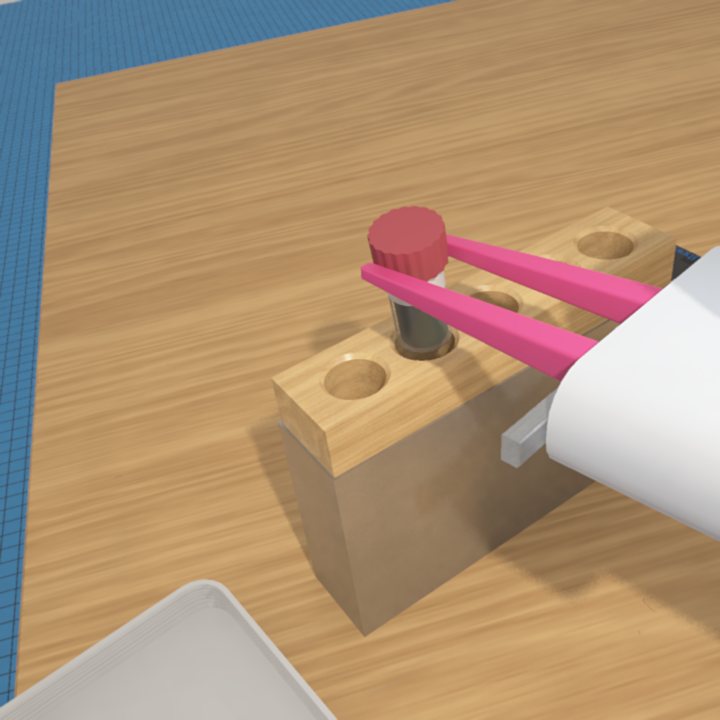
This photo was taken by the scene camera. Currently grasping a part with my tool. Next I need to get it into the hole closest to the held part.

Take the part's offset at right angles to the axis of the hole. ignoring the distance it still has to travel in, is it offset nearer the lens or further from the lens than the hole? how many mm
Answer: nearer the lens, 2.0 mm

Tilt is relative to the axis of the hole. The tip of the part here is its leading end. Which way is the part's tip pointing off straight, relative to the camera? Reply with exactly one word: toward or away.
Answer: away

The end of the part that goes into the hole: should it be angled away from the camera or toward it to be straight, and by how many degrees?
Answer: Toward the camera, 6°

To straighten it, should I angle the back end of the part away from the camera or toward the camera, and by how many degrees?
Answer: Away from the camera, 6 degrees

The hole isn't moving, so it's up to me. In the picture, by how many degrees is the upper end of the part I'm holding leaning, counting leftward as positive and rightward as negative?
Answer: 4°
